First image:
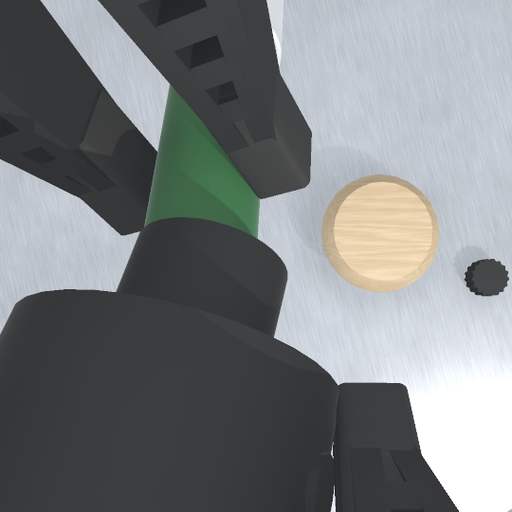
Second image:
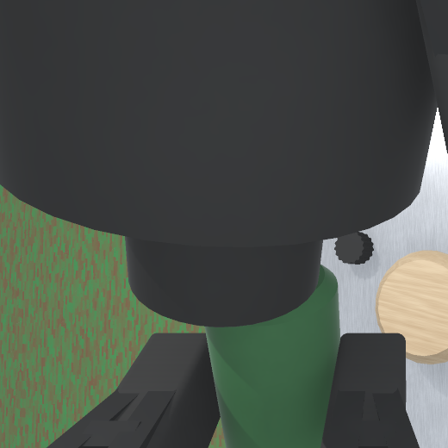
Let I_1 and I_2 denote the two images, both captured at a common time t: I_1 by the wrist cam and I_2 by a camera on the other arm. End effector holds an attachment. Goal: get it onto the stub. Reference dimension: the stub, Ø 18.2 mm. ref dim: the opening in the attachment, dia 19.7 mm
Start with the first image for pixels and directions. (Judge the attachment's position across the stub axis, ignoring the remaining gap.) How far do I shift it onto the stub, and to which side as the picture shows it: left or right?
2.3 mm to the left
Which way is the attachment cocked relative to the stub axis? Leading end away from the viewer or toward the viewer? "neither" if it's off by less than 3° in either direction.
neither
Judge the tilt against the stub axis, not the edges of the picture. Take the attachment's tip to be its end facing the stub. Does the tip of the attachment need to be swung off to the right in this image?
No.
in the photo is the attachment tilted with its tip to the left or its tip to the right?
right
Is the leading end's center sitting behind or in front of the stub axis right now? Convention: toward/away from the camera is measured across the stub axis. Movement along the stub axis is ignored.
In front
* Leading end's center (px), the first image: (213, 260)
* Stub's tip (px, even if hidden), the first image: (198, 260)
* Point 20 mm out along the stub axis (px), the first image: (184, 383)
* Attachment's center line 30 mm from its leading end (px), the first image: (149, 463)
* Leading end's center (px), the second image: (229, 271)
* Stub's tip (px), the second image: (269, 277)
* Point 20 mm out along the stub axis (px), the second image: (253, 131)
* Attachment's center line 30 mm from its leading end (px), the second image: (235, 29)
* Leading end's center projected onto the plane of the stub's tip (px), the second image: (231, 286)
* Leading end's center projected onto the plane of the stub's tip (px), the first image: (215, 247)
